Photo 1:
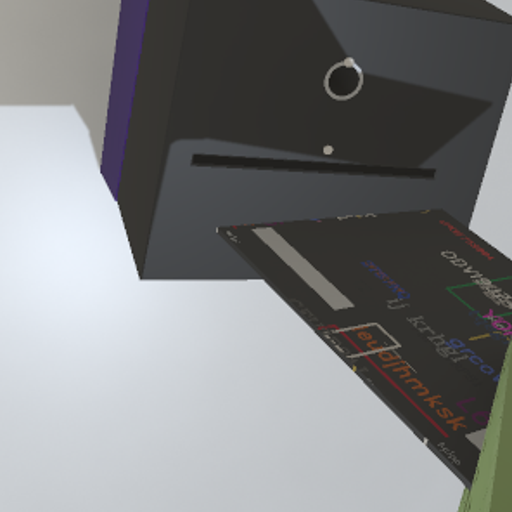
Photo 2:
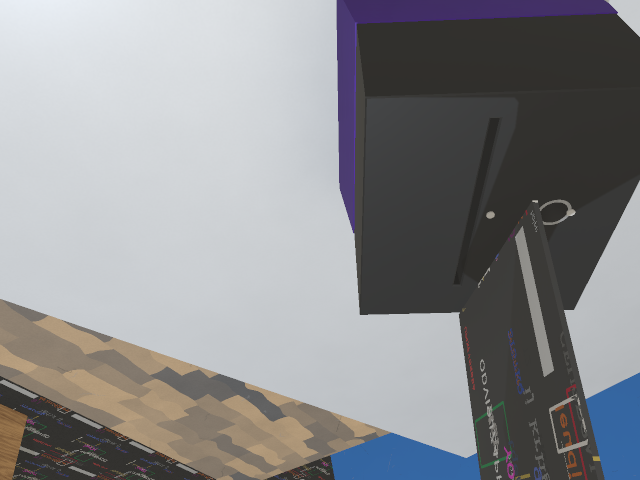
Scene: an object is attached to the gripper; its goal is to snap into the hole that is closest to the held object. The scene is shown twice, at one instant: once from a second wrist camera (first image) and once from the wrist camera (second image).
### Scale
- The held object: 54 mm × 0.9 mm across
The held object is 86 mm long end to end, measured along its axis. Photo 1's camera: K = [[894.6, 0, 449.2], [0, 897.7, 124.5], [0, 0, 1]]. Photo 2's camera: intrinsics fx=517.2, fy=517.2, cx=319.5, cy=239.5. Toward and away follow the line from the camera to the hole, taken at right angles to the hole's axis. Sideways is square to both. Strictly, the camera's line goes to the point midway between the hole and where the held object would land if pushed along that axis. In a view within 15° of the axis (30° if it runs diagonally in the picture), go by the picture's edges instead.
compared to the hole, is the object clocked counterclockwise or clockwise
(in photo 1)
clockwise
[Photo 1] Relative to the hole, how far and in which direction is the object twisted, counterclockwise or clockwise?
It's twisted 2° clockwise.
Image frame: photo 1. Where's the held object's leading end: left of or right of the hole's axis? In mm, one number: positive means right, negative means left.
-3.2
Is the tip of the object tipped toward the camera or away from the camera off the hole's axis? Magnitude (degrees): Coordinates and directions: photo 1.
Toward, 12 degrees
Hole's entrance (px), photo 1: [323, 167]
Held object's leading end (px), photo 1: [340, 218]
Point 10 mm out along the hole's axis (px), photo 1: [339, 188]
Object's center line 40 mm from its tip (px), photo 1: [478, 334]
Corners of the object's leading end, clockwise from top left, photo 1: [223, 225], [436, 208], [435, 212], [222, 230]
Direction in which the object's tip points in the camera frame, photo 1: [-0.64, -0.41, 0.65]
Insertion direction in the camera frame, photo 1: [-0.43, -0.39, 0.81]
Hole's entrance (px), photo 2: [473, 214]
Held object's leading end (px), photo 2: [489, 268]
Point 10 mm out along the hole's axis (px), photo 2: [482, 243]
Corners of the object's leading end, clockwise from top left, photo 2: [529, 203], [534, 203], [463, 312], [459, 312]
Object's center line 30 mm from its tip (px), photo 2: [514, 412]
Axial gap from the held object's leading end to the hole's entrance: 20.7 mm
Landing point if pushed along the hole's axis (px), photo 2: [470, 205]
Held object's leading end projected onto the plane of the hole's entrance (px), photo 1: [307, 172]
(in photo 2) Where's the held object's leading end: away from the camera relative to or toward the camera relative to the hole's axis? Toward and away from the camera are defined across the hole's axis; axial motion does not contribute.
Toward
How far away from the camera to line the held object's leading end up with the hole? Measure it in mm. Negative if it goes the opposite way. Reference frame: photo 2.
+3.5
